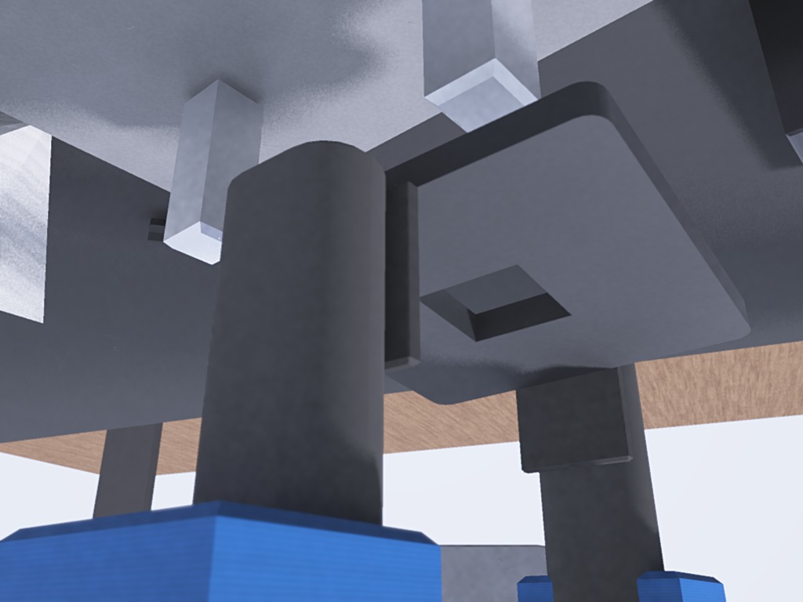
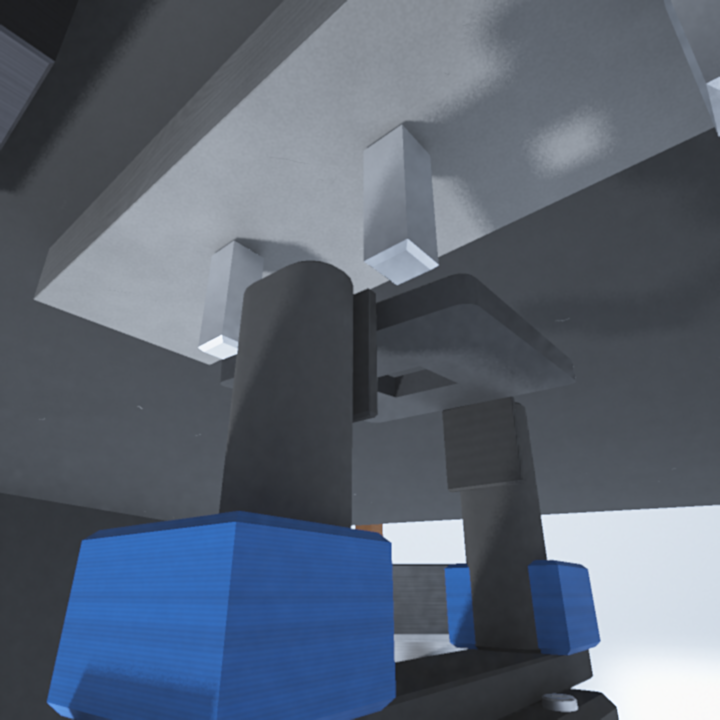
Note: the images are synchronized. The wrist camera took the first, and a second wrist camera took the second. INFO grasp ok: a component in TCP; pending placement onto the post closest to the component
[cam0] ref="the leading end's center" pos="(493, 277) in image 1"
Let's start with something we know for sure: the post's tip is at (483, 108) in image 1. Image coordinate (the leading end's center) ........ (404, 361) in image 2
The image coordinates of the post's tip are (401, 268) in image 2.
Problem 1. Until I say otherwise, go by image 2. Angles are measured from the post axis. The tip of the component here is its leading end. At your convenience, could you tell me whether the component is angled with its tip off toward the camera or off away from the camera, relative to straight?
Toward
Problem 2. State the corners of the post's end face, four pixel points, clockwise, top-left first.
(372, 267), (406, 249), (430, 269), (397, 285)
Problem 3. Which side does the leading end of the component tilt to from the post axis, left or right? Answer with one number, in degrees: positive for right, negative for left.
-2
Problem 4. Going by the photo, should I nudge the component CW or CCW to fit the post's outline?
Nudge it 3° CCW.
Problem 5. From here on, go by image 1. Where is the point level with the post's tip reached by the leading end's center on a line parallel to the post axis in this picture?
(484, 125)
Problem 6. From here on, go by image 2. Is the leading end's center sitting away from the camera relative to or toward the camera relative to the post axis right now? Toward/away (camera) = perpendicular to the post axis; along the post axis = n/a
Toward
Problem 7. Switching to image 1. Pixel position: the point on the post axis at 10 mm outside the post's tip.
(487, 169)
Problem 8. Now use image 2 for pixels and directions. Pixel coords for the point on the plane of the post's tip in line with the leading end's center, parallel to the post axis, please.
(400, 257)
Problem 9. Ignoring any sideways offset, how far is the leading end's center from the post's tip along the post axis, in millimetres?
24.0 mm
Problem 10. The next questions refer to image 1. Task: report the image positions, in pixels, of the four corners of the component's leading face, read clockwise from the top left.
(220, 246), (596, 70), (748, 305), (441, 382)
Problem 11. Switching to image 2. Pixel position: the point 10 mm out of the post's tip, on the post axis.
(403, 308)
